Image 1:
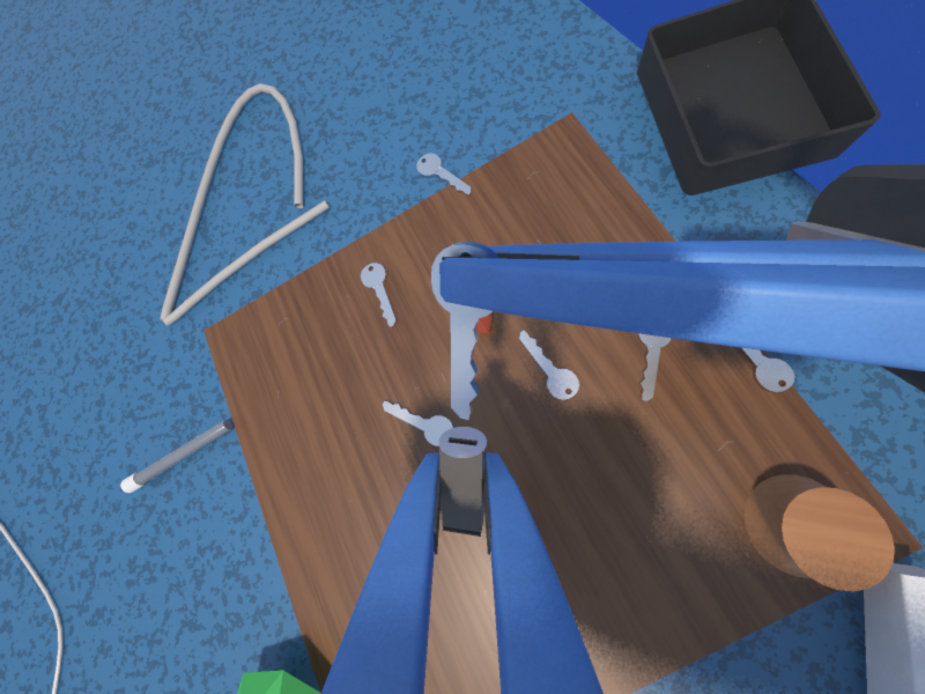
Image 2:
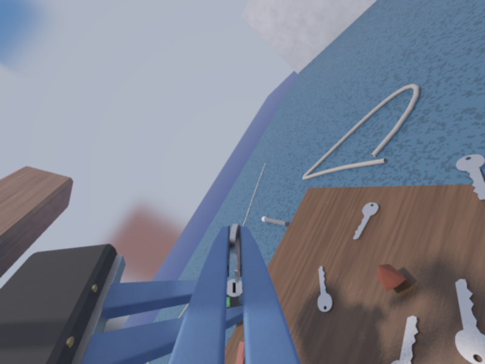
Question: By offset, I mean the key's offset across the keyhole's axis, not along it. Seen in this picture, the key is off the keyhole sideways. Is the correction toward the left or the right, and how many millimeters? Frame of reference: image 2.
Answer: Toward the left, 2.5 mm

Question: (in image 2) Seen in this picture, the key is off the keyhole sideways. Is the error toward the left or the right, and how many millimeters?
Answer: Toward the right, 2.5 mm

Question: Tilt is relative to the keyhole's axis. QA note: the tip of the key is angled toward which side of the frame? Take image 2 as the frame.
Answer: Right

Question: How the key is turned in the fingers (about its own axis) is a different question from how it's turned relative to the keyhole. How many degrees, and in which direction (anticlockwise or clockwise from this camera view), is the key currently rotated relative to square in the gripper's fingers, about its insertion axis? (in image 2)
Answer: 10.6°, clockwise

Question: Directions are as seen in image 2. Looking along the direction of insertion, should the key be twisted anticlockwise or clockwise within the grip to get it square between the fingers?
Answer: anticlockwise

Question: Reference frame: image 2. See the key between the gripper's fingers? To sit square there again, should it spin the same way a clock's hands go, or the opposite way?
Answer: It should spin the opposite way to a clock's hands, by 10.6°.

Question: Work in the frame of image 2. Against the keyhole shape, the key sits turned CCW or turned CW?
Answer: CW
